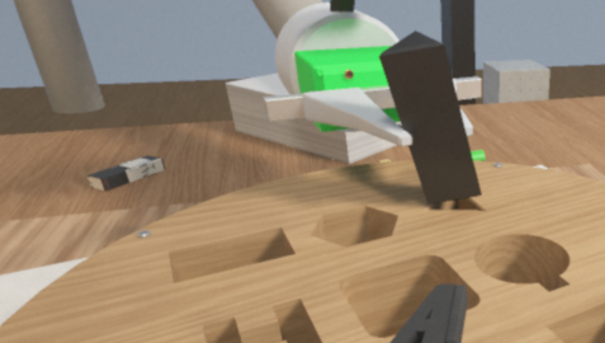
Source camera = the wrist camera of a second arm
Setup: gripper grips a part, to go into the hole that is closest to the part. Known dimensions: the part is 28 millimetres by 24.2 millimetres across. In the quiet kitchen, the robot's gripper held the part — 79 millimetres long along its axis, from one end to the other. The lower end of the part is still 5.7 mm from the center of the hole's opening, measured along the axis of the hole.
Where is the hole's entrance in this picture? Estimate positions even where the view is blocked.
(456, 202)
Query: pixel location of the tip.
(455, 192)
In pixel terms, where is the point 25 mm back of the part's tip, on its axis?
(443, 150)
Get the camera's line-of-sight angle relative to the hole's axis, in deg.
64.8°
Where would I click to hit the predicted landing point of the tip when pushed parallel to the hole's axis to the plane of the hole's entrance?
(456, 202)
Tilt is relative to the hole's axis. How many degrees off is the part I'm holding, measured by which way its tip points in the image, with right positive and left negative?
12.2°
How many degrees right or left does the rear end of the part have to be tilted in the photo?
12.2° right.
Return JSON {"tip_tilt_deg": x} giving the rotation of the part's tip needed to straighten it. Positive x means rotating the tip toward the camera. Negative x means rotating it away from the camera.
{"tip_tilt_deg": 9.2}
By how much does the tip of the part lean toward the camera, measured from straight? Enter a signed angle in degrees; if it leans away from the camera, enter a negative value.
-9.2°
